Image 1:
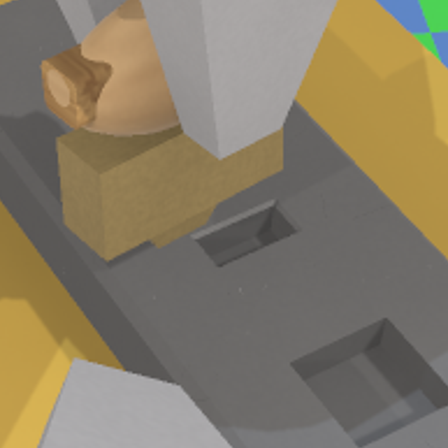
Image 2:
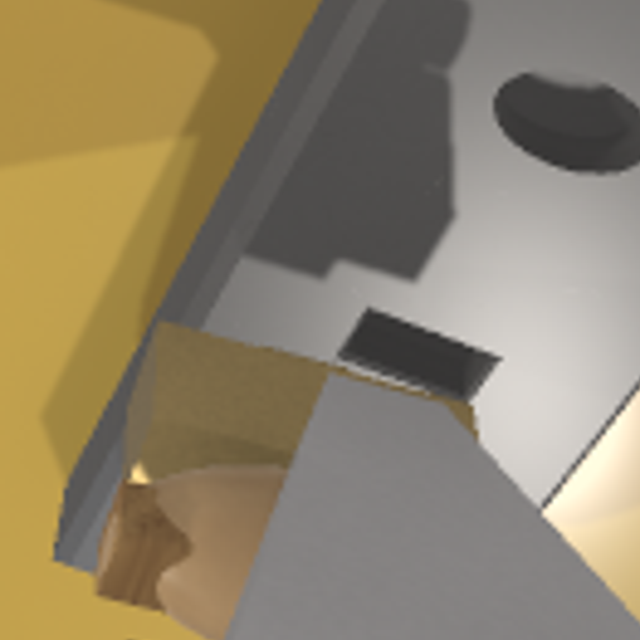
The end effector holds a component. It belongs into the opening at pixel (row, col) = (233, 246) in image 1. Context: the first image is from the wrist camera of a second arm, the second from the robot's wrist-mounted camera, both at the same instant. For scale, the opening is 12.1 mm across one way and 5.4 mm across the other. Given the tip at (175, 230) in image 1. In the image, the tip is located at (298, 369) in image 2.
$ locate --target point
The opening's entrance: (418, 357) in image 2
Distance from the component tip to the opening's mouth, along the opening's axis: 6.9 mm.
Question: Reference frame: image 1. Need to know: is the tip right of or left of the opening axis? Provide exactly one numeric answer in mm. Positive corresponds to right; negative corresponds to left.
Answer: -9
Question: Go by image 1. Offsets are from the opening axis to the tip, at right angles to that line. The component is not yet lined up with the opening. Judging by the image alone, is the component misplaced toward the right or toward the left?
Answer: Toward the left
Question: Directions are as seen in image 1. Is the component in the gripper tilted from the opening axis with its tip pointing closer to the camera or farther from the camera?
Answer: closer
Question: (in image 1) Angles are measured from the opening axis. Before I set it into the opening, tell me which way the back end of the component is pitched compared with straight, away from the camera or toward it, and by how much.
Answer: Away from the camera by 7°
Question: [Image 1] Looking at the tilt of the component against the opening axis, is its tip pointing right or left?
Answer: right
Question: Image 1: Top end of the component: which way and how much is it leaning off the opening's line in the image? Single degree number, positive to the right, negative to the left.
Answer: -5°
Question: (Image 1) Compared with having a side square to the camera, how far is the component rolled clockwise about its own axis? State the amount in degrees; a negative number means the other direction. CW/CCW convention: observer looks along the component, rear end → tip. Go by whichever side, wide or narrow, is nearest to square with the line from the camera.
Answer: -36
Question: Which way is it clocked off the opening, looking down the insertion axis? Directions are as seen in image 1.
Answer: Counterclockwise
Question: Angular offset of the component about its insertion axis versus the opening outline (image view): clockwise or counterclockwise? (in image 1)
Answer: counterclockwise
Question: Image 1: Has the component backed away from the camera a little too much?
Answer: No
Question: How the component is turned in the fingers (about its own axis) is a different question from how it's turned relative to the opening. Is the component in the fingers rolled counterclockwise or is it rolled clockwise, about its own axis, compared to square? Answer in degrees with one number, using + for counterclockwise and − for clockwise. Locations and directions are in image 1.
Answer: 0
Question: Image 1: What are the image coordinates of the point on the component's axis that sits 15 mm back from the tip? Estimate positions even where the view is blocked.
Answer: (171, 133)
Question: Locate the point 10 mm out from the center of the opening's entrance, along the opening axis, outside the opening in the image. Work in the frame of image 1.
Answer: (253, 179)
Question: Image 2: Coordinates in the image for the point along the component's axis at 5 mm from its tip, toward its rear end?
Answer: (300, 403)
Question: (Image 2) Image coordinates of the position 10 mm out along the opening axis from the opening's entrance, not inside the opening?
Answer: (420, 436)
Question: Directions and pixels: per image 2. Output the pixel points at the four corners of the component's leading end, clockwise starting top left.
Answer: (261, 344), (345, 367), (334, 393), (251, 370)
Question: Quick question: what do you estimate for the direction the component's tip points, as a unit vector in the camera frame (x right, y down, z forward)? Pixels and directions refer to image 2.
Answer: [0.01, -0.55, 0.83]
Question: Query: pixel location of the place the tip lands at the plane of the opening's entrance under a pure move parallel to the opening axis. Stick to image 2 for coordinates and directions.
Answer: (301, 315)
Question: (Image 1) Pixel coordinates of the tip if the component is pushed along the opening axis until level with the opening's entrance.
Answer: (173, 266)
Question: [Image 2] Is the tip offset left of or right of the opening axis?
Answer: left
